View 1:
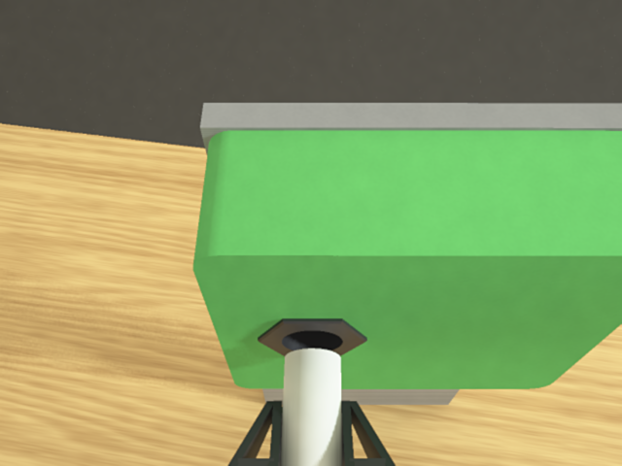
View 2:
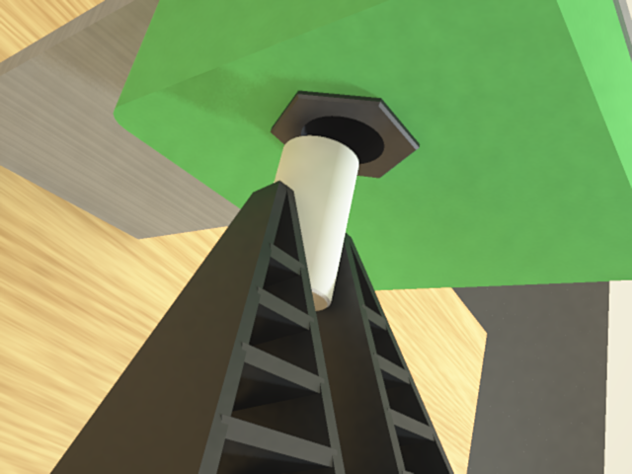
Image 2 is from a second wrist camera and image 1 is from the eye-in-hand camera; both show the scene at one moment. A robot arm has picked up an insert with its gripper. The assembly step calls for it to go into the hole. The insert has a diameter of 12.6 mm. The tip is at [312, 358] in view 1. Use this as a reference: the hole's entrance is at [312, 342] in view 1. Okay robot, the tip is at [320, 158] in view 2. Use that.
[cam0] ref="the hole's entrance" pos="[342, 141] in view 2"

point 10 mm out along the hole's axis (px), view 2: [331, 196]
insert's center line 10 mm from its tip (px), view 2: [307, 212]
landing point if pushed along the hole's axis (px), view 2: [323, 146]
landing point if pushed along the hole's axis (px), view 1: [312, 348]
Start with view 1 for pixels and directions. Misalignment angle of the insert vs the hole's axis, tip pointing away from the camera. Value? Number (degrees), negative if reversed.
0.0
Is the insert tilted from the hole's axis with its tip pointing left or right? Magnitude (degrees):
0.7° right
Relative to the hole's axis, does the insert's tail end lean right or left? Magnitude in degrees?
0.7° left
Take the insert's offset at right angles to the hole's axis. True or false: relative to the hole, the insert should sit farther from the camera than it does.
False
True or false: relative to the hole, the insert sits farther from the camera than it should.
True
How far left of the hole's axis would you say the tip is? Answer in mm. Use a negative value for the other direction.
-0.1
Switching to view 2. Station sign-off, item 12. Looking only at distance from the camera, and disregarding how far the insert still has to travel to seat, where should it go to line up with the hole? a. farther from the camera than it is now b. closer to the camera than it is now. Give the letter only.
b
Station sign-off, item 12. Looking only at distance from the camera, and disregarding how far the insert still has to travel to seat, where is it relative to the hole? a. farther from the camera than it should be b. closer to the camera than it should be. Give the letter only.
a
